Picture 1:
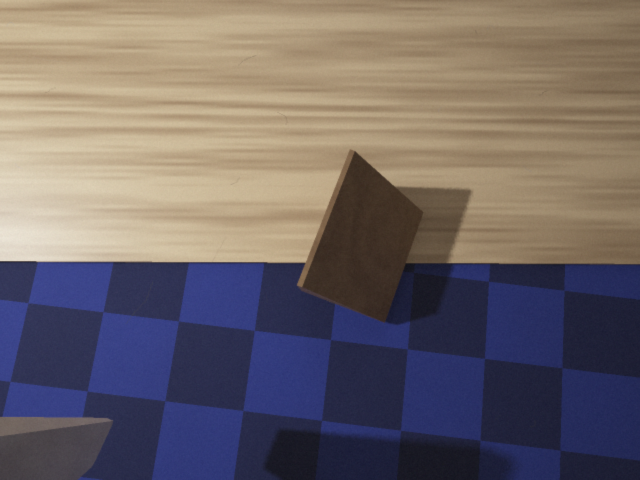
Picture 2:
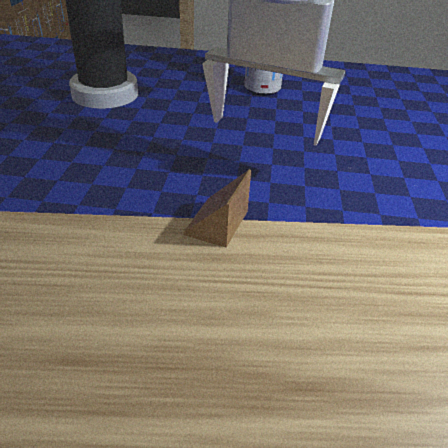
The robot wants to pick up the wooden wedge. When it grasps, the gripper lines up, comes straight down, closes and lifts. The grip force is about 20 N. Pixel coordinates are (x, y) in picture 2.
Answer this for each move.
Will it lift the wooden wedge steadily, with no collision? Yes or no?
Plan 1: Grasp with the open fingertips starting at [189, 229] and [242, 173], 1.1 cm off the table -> Yes
